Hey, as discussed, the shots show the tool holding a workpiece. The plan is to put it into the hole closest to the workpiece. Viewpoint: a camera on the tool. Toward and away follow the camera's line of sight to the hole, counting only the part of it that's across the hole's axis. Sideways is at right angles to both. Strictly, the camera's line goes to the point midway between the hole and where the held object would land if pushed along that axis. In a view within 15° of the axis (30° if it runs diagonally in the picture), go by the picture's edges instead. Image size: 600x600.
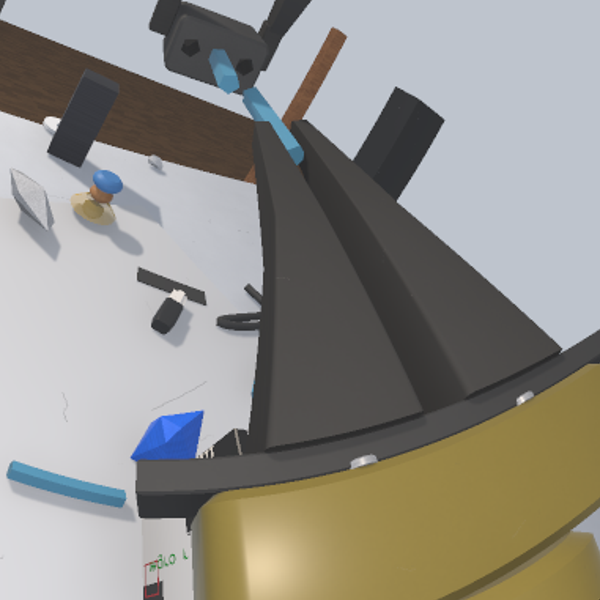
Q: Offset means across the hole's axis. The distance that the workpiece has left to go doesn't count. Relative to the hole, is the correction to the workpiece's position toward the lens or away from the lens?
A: Toward the lens

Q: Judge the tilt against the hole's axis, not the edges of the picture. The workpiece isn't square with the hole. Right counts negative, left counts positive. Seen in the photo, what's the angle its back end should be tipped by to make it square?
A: 5°

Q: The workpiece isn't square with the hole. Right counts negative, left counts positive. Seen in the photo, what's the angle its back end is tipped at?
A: -5°

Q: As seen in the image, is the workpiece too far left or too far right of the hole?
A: Too far left

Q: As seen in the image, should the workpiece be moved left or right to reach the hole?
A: Right

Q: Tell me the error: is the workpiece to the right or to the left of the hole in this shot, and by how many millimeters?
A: To the left, 3.6 millimeters

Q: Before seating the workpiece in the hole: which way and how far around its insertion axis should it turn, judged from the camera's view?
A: clockwise 20°

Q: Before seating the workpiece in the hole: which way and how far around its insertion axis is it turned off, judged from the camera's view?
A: counterclockwise 20°

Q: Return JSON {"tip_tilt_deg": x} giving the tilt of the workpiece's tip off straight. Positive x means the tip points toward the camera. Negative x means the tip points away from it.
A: {"tip_tilt_deg": 4}
